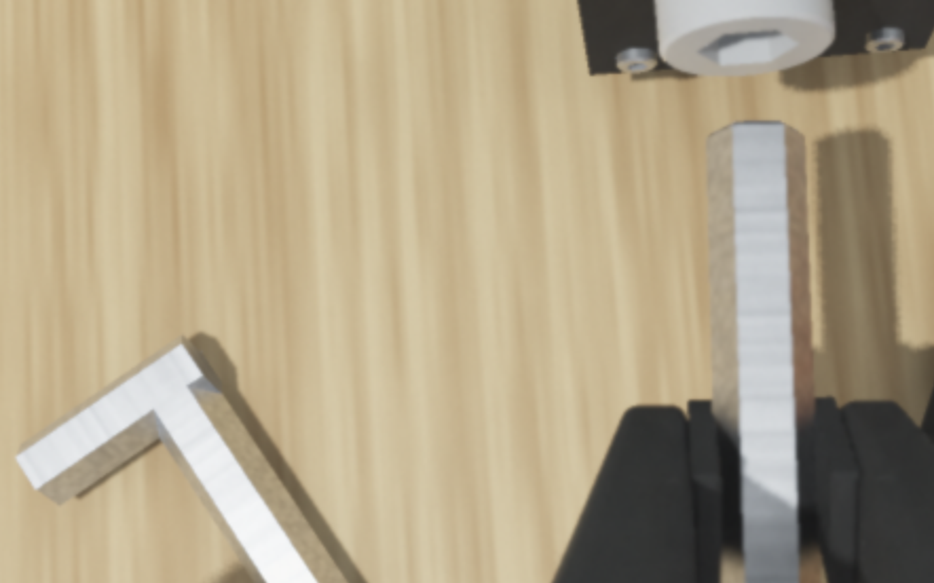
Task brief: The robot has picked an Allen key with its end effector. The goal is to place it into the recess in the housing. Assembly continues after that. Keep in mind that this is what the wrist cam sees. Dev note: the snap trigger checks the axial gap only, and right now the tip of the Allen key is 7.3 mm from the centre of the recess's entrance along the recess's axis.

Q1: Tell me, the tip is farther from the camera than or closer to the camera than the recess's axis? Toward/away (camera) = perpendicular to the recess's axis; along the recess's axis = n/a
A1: Farther
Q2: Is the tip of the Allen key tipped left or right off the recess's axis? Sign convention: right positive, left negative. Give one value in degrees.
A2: 4
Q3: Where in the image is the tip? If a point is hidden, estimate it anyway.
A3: [755, 131]
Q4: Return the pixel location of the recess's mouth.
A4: [747, 48]
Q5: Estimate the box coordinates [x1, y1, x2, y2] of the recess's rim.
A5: [699, 30, 796, 64]
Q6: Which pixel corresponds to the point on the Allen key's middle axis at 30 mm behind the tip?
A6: [765, 467]
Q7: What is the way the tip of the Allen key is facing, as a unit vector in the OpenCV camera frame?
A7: [-0.02, -0.99, 0.16]
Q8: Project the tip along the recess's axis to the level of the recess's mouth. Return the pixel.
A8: [748, 54]
